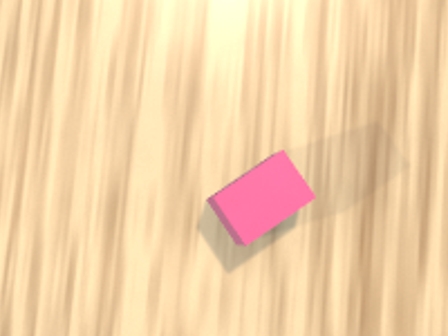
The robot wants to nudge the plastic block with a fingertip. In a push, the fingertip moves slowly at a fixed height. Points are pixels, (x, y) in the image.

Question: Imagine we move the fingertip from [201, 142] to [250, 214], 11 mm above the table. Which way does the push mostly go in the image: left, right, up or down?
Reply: down

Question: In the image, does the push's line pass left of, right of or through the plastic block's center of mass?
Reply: Left of it

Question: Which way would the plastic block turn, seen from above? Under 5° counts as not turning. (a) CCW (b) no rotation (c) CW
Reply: a
